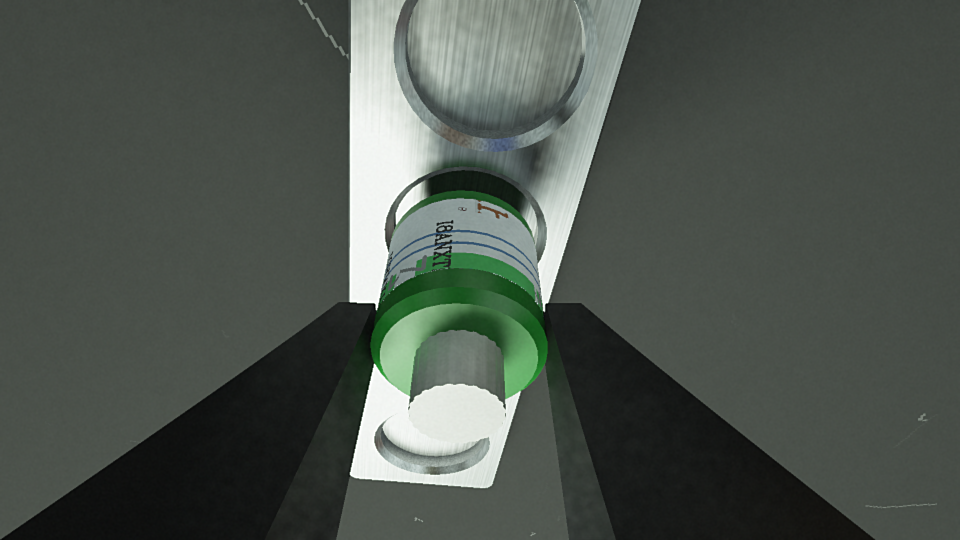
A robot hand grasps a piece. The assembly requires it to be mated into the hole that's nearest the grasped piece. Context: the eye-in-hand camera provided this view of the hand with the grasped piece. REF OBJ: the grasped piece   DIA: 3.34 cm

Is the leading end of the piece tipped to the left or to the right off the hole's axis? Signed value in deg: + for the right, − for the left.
0.0
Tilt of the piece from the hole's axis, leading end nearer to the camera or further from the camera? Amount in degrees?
0.5° nearer
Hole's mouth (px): (465, 238)
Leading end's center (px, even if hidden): (463, 247)
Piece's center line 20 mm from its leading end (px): (461, 305)
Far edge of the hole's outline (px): (463, 293)
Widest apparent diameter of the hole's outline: 145 px
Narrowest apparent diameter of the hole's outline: 118 px
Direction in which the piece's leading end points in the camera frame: [0.00, -0.64, 0.77]
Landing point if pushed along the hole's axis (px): (463, 239)
